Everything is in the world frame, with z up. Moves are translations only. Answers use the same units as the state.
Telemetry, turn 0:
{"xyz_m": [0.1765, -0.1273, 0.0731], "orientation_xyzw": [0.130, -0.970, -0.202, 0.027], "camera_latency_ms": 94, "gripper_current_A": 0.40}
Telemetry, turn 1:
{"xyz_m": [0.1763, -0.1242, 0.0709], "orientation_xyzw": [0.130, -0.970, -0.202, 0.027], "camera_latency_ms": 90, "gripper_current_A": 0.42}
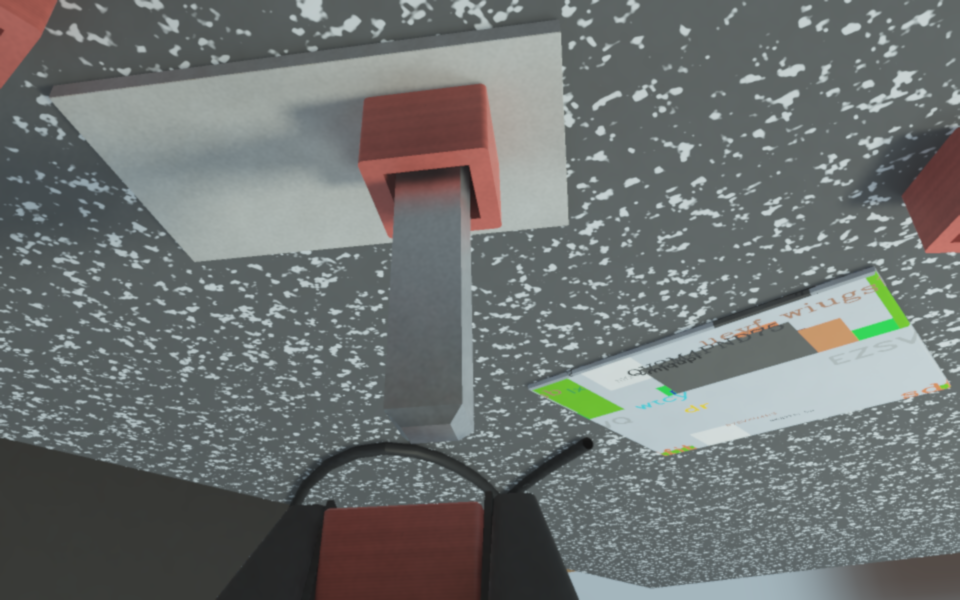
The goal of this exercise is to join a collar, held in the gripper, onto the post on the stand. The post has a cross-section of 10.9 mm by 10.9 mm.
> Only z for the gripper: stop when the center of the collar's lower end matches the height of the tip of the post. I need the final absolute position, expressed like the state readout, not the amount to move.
[0.1763, -0.1242, 0.0605]
